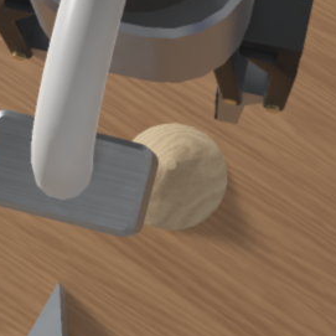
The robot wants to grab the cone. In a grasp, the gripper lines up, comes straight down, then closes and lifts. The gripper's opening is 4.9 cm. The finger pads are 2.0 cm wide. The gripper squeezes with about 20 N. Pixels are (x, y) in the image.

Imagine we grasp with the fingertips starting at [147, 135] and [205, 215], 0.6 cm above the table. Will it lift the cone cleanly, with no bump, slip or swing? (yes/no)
no
